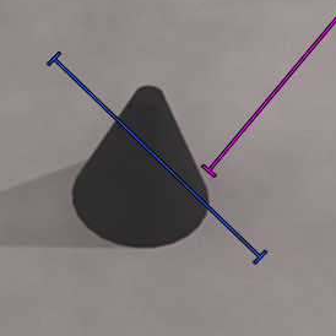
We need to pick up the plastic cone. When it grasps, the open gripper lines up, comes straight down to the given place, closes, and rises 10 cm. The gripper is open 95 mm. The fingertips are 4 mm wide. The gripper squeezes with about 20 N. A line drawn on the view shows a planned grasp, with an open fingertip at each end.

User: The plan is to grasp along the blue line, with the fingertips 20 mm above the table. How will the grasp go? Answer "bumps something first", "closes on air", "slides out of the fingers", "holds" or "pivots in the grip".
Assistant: holds
